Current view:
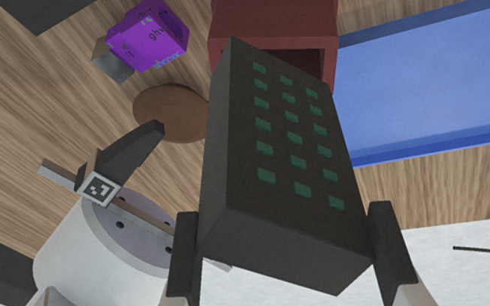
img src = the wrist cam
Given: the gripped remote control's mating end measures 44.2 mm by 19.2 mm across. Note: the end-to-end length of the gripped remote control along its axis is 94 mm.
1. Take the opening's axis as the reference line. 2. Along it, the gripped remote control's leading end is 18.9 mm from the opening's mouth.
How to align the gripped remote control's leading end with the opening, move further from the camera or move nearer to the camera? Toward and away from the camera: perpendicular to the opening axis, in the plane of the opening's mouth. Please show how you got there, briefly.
Tip at (270, 80), opening at (273, 69)
Gap along the axis ≈ 18.9 mm
Pushed straight in, it lands at (271, 54)
Its miss has a component of 15.3 px nearer to the camera
Scale that way ≈ 2.05 px/mm
Offset = 15.3 / 2.05 = 7.5 mm
Answer: Further
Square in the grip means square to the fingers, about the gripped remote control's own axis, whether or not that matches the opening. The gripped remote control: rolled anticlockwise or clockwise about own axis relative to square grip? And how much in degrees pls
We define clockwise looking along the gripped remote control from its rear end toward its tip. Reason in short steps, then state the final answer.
Across its tip, its midline runs from (221, 56) to (315, 102)
Square in the fingers, that would run from (217, 83) to (323, 77)
So it's rolled about 30° clockwise
Answer: 30 degrees clockwise
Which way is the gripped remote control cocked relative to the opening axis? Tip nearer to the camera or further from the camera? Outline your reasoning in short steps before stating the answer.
If it were straight, the gripped remote control would be seen about 35° from end-on
It's seen about 28° from end-on
Its rear end leans 35 - 28 = 7° nearer to the camera, so its tip points further from the camera
Answer: Further
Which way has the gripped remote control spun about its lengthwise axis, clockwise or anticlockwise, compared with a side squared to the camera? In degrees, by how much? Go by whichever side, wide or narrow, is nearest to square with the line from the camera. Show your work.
Across its tip, its midline runs from (221, 56) to (315, 102)
Square to the camera, that would run from (217, 86) to (323, 74)
So it's rolled about 34° clockwise
Answer: 34 degrees clockwise
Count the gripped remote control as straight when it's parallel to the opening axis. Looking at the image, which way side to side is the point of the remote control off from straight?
Left
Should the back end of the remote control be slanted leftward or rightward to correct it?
It should be slanted leftward.
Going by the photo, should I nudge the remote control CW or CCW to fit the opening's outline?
Nudge it 30° CCW.
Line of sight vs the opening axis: 33 degrees
